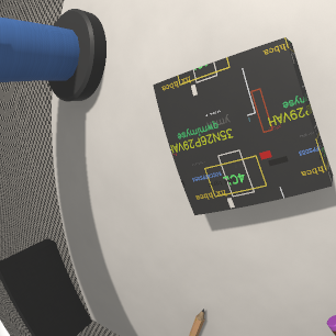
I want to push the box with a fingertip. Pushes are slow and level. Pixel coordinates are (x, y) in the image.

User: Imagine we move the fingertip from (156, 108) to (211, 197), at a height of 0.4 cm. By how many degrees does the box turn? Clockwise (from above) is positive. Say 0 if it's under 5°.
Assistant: -13
